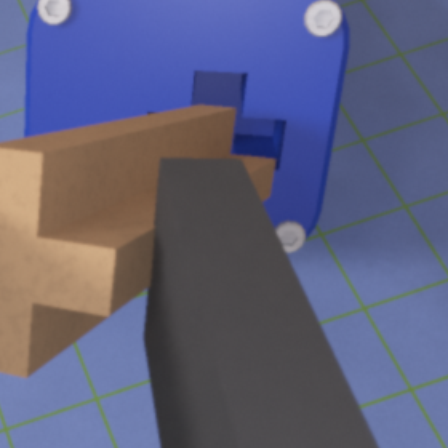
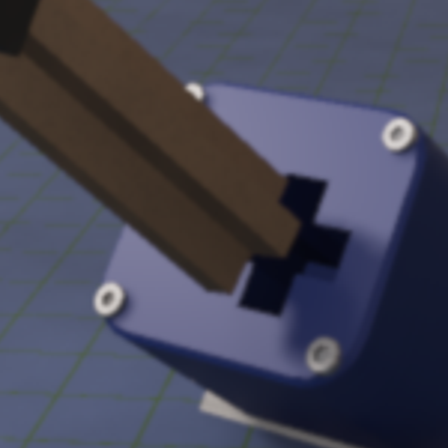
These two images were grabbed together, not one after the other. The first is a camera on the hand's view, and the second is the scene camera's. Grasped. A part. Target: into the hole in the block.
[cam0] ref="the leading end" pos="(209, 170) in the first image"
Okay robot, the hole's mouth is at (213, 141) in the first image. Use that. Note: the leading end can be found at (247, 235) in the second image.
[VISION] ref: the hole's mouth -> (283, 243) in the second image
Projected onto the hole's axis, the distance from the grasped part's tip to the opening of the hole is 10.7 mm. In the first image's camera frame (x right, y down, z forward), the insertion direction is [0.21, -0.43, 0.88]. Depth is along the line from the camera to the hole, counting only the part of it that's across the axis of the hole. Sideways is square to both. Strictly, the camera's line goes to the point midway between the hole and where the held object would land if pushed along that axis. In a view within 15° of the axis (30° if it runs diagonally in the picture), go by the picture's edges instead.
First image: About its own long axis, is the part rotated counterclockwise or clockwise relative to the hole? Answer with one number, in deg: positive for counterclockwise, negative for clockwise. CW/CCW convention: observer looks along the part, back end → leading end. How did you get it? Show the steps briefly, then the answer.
Across its leading end, its midline runs from (201, 232) to (217, 106)
Matched to the hole, that would run from (201, 232) to (217, 106)
So it's rolled about 0°
Answer: 0
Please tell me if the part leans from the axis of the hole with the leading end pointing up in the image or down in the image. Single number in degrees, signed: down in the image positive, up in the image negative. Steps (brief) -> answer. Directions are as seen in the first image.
Leading end at (209, 170)
50 mm back along its center line: (122, 210)
If it were straight, that would be at (203, 270)
The difference has a component of 50.1 px up in the image
At about 7.16 px/mm, that's 50.1 / 7.16 = 7.0 mm
Its back end leans asin(7.0 / 50) = 8° that way, so its leading end points down in the image
Answer: +8
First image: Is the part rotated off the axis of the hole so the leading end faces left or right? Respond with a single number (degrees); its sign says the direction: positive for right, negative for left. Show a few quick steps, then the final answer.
Leading end at (209, 170)
50 mm back along its center line: (122, 210)
If it were straight, that would be at (203, 270)
The difference has a component of 85.9 px left
At about 7.63 px/mm, that's 85.9 / 7.63 = 11.3 mm
Its back end leans asin(11.3 / 50) = 13° that way, so its leading end points right
Answer: +13
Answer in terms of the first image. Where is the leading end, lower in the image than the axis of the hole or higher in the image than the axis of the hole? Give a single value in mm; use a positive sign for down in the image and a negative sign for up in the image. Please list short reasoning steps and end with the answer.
Leading end at (209, 170), hole at (213, 141)
Gap along the axis ≈ 10.7 mm
Pushed straight in, it lands at (210, 155)
Its miss has a component of 14.6 px down in the image
Scale that way ≈ 5.27 px/mm
Offset = 14.6 / 5.27 = 2.8 mm
Answer: +2.8
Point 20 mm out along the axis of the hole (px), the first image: (211, 169)
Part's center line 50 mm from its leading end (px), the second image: (56, 67)
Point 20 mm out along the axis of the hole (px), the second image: (227, 199)
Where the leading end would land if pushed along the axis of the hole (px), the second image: (277, 258)
